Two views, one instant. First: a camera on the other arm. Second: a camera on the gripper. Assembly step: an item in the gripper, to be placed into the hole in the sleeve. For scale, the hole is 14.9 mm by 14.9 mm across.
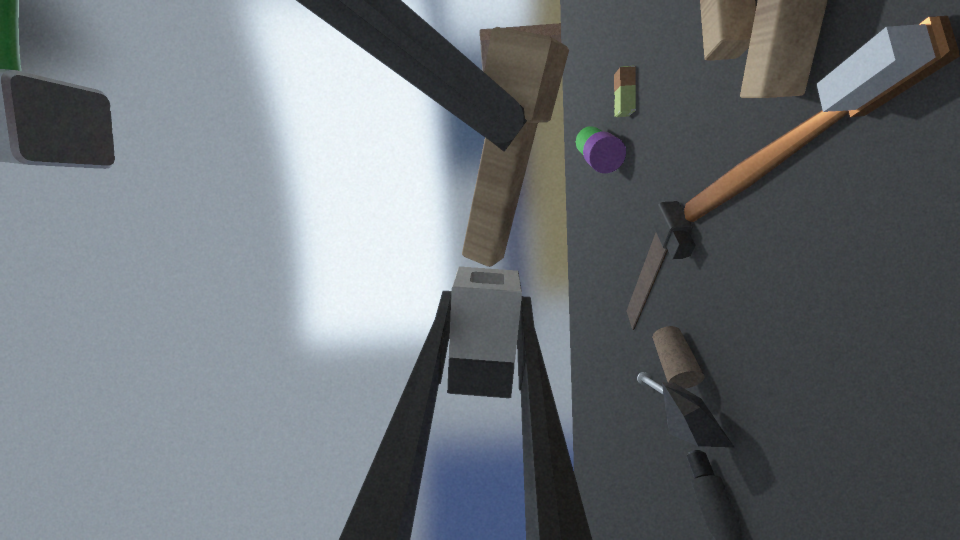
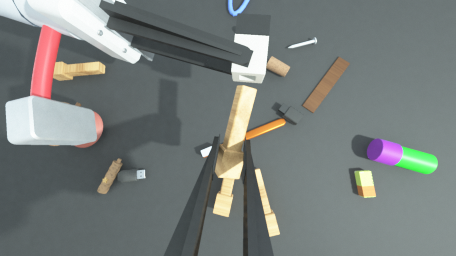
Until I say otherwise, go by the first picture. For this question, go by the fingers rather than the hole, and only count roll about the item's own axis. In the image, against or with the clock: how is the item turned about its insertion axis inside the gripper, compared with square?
with the clock
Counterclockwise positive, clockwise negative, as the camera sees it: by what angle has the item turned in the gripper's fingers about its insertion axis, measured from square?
-21°
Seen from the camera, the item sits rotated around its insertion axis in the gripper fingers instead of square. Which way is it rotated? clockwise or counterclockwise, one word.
clockwise
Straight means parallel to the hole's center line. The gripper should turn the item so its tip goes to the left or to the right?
So the tip goes to the right.
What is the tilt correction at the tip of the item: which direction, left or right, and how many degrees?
Right, 8°
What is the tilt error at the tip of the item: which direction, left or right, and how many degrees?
Left, 8°
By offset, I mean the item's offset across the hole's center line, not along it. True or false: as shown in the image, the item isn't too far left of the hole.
False
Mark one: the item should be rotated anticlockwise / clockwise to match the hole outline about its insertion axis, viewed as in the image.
anticlockwise
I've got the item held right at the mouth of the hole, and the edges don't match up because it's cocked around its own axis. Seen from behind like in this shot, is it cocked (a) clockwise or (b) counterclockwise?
a
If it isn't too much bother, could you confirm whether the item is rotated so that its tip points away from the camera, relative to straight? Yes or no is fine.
Yes
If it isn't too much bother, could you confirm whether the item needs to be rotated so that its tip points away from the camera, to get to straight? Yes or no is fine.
No
